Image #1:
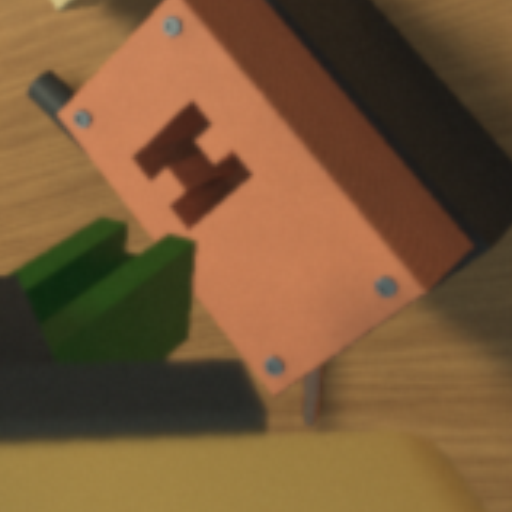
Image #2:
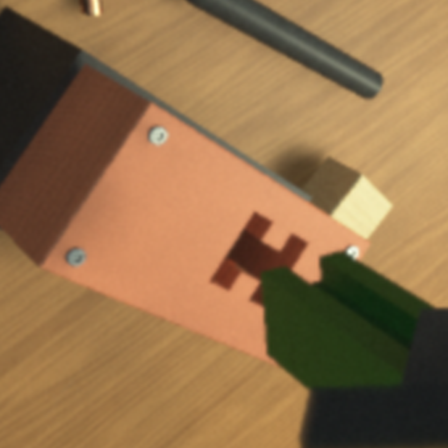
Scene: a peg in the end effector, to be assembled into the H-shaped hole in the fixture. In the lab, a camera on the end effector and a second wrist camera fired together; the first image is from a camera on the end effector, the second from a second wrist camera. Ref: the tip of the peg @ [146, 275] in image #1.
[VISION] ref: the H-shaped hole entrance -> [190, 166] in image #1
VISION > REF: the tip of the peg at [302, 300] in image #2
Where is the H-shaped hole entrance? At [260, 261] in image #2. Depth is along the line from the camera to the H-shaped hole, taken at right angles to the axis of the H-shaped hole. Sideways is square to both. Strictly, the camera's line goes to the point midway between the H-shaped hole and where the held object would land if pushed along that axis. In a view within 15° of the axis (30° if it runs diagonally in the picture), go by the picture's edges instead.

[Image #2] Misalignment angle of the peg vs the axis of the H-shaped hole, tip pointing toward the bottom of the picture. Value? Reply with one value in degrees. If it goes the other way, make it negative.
0
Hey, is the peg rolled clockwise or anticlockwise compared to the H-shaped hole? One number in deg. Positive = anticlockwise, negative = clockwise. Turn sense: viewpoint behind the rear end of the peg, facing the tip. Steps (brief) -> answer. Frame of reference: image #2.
Across its tip, its midline runs from [265, 311] to [337, 289]
Matched to the H-shaped hole, that would run from [272, 284] to [330, 314]
So it's rolled about 40° anticlockwise
=> 40
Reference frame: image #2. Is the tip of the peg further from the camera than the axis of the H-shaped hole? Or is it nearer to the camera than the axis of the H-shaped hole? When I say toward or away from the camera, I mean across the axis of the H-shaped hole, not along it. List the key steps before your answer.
Image #2: tip at [302, 300], H-shaped hole at [260, 261]
Image #1: tip at [146, 275], H-shaped hole at [190, 166]
Let g be the gap along the axis, d the offset away from image #2's camera, and s the offset downward in image #2
s ≈ 1.6 mm
In image #2 it looks 12.3 mm out along the axis: 0.63 g + 0.78 d = 12.3
In image #1 it looks 15.6 mm across the axis (down is positive): -0.98 d - 0.19 s = 15.6
Solving: g = 39.6 mm, d = -16.2 mm
=> Nearer
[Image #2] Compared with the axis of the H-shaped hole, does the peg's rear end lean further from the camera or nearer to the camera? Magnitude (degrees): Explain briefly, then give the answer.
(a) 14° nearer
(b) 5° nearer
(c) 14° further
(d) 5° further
Tip at [302, 300]
30 mm back along its center line: [378, 355]
If it were straight, that would be at [384, 360]
The difference has a component of 7.9 px nearer to the camera
At about 3.34 px/mm, that's 7.9 / 3.34 = 2.4 mm
Its rear end leans asin(2.4 / 30) = 5° that way, so its tip points further from the camera
=> b
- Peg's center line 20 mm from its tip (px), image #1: [94, 314]
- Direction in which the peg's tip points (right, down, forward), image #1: [0.53, -0.26, 0.81]
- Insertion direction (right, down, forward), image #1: [0.57, -0.19, 0.80]
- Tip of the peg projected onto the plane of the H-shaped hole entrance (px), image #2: [215, 236]
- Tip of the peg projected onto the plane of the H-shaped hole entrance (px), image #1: [236, 225]
